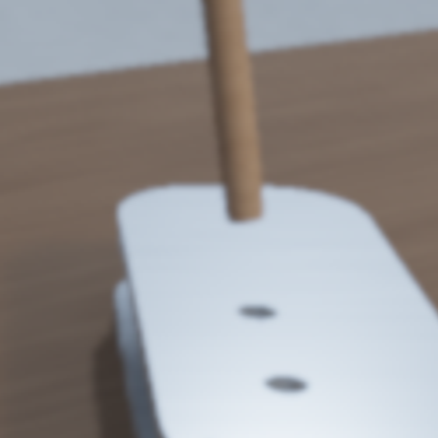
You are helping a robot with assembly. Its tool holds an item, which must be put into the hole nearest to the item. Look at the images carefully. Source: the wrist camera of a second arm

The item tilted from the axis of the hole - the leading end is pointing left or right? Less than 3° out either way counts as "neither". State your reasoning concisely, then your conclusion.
Leading end at (245, 217)
20 mm back along its center line: (229, 71)
If it were straight, that would be at (256, 69)
The difference has a component of 26.9 px left
At about 7.65 px/mm, that's 26.9 / 7.65 = 3.5 mm
Its back end leans asin(3.5 / 20) = 10° that way, so its leading end points right
=> Right
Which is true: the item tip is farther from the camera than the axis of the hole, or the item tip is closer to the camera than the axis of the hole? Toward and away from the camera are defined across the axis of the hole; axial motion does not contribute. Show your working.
Leading end at (245, 217), hole at (286, 384)
Gap along the axis ≈ 22.5 mm
Pushed straight in, it lands at (234, 367)
Its miss has a component of 13.0 px farther from the camera
Scale that way ≈ 2.84 px/mm
Offset = 13.0 / 2.84 = 4.6 mm
=> Farther
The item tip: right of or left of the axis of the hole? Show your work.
Leading end at (245, 217), hole at (286, 384)
Gap along the axis ≈ 22.5 mm
Pushed straight in, it lands at (234, 367)
Its miss has a component of 53.2 px left
Scale that way ≈ 7.04 px/mm
Offset = 53.2 / 7.04 = 7.6 mm
=> Left
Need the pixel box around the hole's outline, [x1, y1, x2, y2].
[262, 374, 309, 394]
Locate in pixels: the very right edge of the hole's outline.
(309, 386)
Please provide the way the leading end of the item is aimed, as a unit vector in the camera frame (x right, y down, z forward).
[0.13, 0.88, 0.45]
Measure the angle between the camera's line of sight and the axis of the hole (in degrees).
66°
